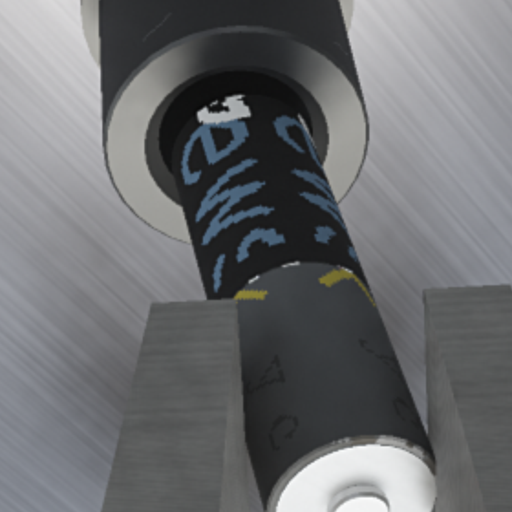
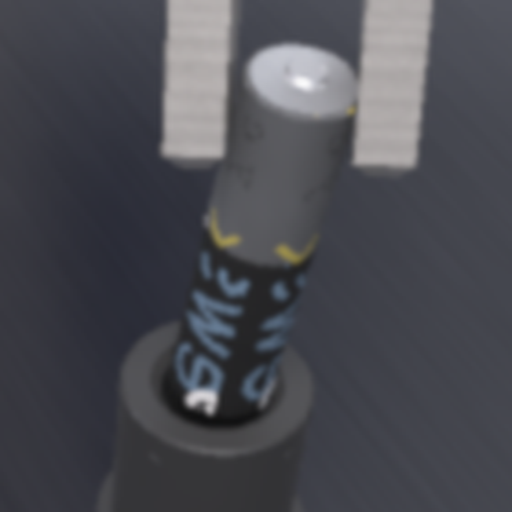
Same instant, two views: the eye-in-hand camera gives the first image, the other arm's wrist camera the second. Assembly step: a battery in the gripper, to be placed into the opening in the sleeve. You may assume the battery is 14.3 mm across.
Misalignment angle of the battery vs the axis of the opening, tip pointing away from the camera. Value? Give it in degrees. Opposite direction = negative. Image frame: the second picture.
0
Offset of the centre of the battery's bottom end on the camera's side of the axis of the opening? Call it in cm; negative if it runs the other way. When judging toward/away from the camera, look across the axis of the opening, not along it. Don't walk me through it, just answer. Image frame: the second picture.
0.05
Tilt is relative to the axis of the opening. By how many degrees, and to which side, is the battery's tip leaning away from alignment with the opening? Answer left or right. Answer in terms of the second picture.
6 degrees, left
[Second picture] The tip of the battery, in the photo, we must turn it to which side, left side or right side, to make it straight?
right
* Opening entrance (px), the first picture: x=236, y=145
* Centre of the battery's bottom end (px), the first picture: x=240, y=153
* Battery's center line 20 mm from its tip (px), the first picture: x=280, y=274
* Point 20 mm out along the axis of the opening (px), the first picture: x=253, y=266
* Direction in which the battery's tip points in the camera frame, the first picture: [-0.16, -0.63, 0.76]
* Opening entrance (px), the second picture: x=217, y=381
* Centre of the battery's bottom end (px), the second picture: x=219, y=380
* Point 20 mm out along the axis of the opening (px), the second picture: x=231, y=271
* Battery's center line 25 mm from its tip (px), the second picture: x=258, y=243
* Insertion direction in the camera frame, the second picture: [-0.02, 0.64, 0.77]
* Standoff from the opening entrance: 0.08 cm
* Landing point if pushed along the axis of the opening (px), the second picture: x=219, y=384
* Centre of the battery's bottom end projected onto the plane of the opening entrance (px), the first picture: x=240, y=149
